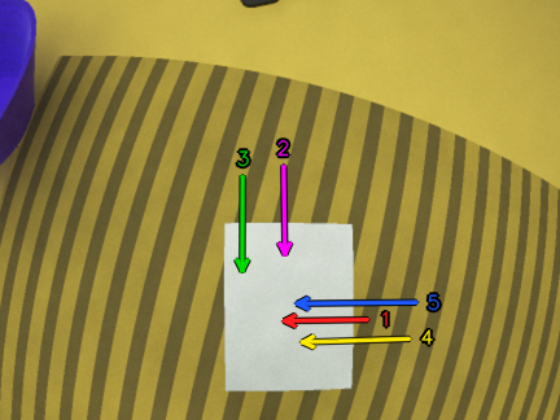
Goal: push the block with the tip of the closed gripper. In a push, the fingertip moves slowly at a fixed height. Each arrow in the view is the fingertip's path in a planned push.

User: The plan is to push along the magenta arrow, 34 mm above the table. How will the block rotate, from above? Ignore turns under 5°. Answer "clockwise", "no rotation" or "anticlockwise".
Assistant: no rotation
